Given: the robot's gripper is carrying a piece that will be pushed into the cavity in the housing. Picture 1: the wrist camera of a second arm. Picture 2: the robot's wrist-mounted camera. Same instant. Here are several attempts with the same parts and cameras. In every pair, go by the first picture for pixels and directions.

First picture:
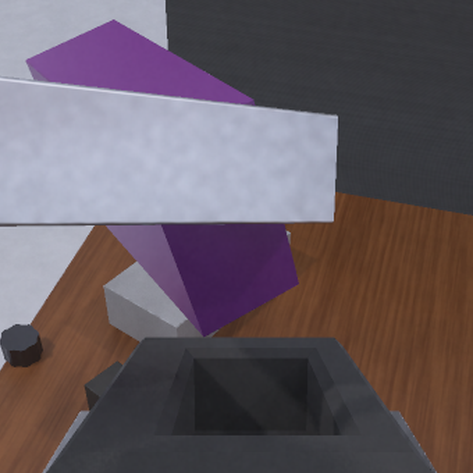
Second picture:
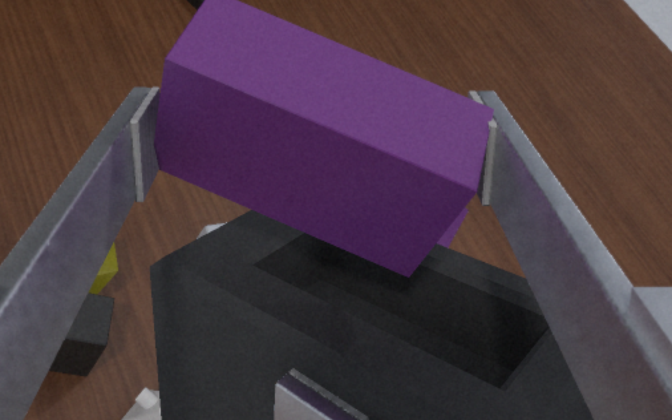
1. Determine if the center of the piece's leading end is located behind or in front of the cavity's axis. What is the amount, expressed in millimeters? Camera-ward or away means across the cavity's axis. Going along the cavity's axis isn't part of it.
17.9 mm behind

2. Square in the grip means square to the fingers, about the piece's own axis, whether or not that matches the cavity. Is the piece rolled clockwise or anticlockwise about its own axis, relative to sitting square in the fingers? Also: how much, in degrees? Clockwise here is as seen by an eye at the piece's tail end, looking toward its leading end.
18° clockwise

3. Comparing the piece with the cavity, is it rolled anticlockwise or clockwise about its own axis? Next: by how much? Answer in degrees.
25° anticlockwise

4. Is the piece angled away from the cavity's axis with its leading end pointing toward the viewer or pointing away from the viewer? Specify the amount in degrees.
31° away

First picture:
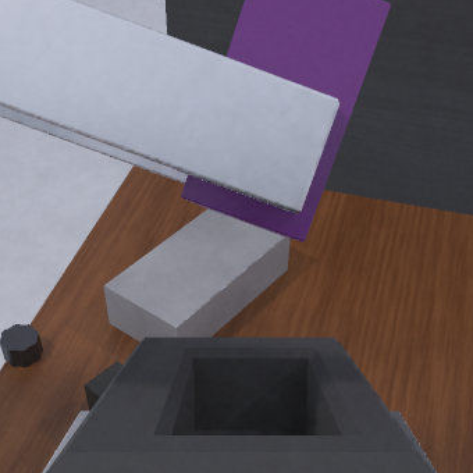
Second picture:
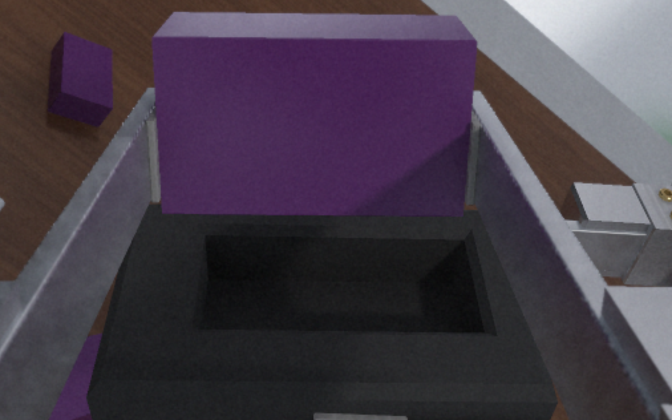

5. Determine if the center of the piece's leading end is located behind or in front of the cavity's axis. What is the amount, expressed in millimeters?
6.9 mm behind

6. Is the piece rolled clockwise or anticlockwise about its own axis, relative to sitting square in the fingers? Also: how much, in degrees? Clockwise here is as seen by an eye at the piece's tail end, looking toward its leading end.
0°

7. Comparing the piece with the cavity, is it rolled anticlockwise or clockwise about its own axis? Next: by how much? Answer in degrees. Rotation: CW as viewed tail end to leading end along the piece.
1° clockwise

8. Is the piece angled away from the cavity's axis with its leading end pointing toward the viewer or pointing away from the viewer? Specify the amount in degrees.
2° toward

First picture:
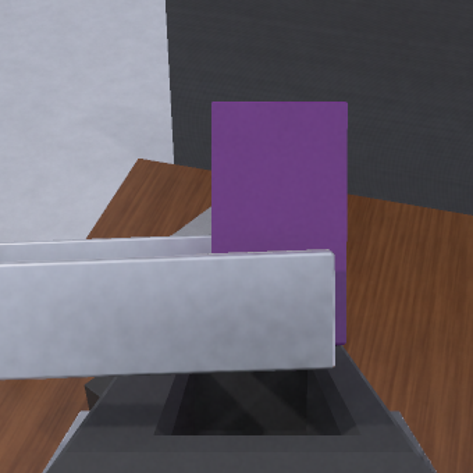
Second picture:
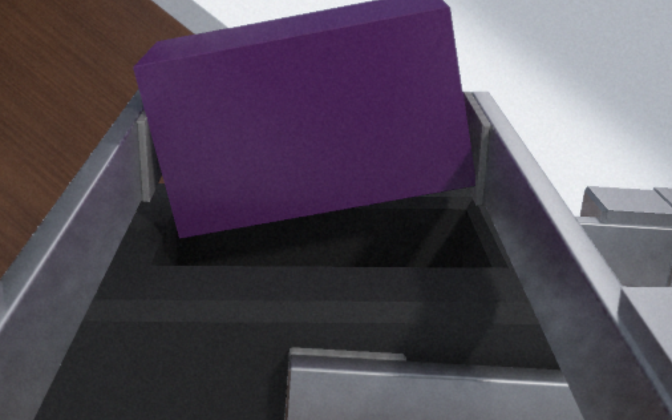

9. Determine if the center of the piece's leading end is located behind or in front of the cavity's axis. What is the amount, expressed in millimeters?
0.8 mm in front

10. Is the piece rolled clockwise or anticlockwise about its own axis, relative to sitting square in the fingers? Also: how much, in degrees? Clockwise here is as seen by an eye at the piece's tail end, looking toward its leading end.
0°

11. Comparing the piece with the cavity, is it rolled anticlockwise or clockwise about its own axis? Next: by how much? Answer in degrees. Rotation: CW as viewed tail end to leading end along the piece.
0°

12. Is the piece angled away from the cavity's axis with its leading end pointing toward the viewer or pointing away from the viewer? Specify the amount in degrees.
12° toward

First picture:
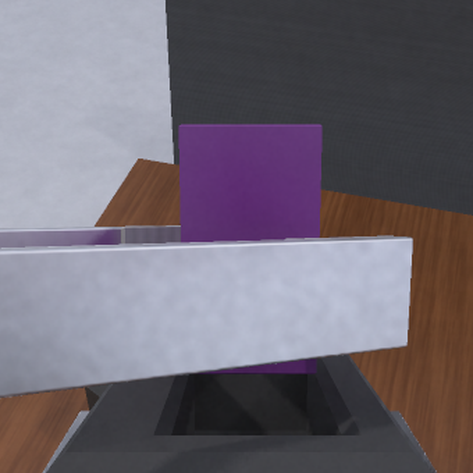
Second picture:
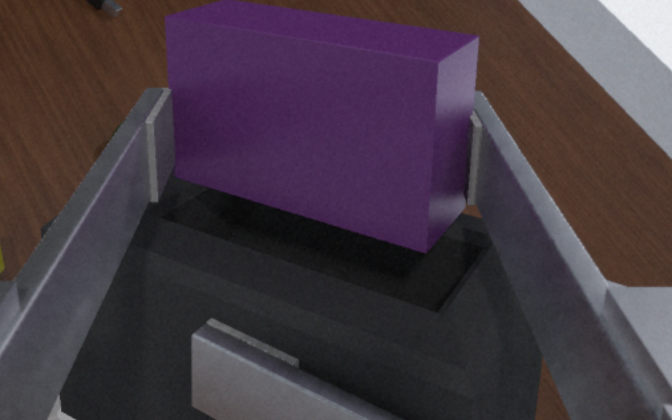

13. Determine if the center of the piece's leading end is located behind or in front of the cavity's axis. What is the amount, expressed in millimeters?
0.1 mm behind

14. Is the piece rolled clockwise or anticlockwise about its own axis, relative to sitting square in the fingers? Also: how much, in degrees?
31° clockwise

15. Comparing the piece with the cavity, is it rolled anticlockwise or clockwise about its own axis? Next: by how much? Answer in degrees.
0°

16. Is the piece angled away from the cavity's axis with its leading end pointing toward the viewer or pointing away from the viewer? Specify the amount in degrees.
0°
